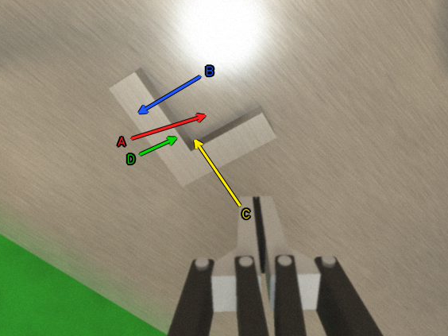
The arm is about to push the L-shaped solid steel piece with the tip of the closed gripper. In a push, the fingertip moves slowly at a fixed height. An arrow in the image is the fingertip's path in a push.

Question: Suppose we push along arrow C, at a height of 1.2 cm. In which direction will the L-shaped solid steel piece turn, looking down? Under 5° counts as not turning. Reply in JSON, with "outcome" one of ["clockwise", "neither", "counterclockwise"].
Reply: {"outcome": "neither"}
